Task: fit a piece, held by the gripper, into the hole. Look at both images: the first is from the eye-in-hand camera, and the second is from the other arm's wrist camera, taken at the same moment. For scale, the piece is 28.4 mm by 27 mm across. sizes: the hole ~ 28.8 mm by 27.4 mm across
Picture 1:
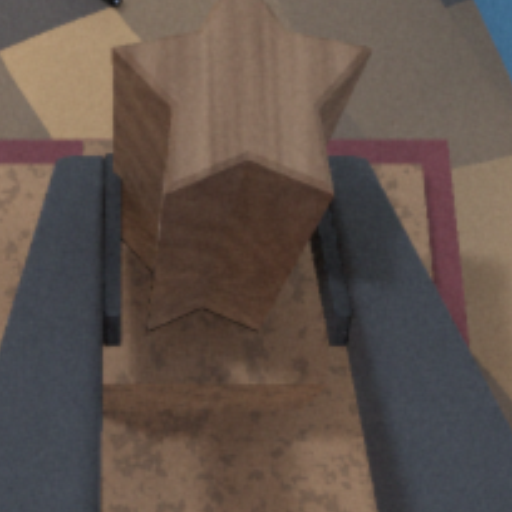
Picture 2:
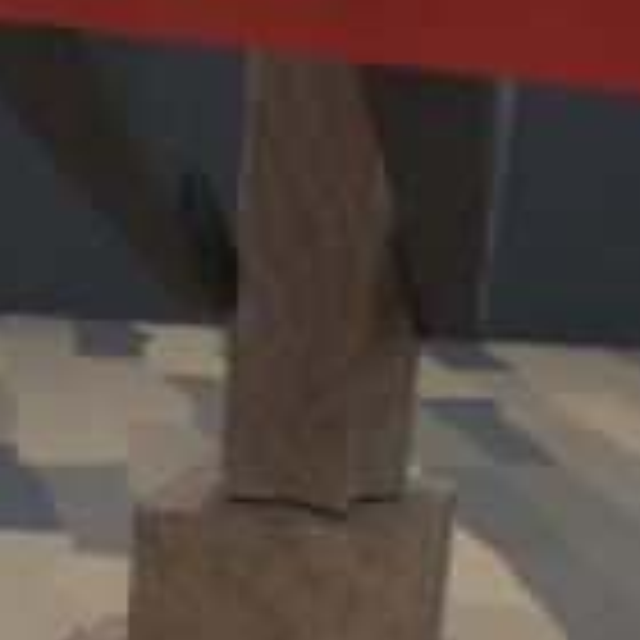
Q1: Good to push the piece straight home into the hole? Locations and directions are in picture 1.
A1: Yes. It's lined up and straight, so slide it straight in.
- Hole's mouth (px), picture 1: (200, 257)
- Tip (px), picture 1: (200, 257)
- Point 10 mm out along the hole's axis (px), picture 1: (204, 242)
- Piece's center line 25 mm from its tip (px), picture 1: (211, 214)
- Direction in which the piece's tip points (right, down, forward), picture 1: [0.00, 0.38, 0.93]
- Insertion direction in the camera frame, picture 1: [0.00, 0.37, 0.93]
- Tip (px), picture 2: (304, 491)
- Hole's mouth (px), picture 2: (304, 492)
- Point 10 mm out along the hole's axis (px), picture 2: (310, 425)
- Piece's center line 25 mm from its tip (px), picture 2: (319, 320)
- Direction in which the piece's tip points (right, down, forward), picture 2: [-0.10, 0.93, 0.35]
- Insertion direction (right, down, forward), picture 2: [-0.10, 0.93, 0.35]
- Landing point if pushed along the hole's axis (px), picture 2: (304, 492)
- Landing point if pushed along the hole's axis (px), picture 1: (200, 258)
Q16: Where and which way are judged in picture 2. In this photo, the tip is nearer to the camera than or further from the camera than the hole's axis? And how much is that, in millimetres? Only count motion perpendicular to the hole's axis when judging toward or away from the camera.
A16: 0.0 mm
